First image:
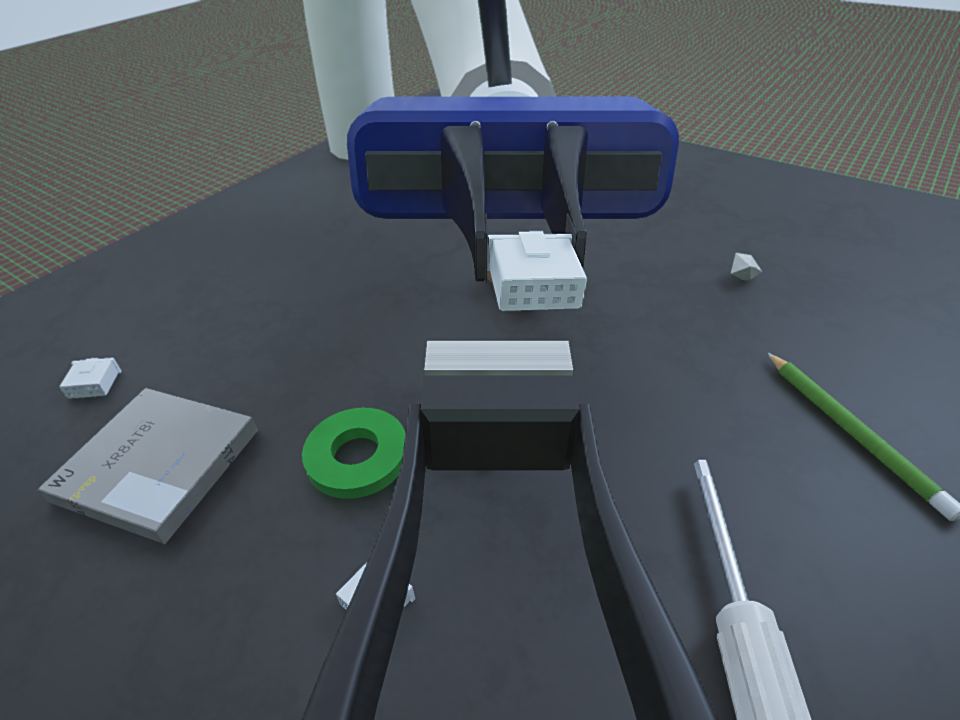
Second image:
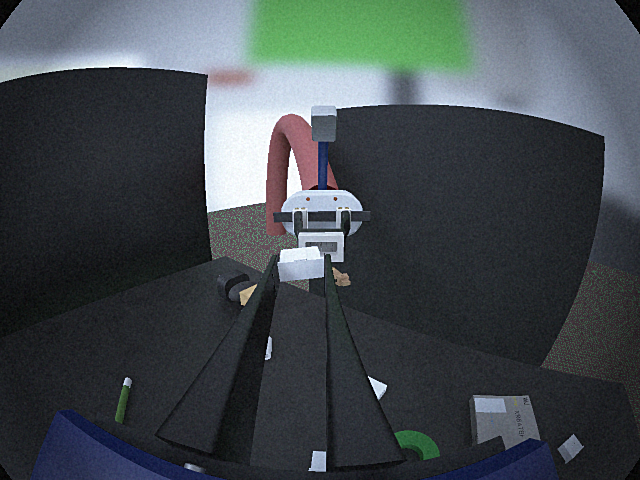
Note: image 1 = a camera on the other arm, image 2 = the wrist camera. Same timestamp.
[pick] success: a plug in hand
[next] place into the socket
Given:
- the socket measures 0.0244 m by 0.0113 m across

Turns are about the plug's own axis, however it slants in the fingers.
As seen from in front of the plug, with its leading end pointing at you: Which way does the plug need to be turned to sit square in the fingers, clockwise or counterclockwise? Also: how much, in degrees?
Counterclockwise, 3°
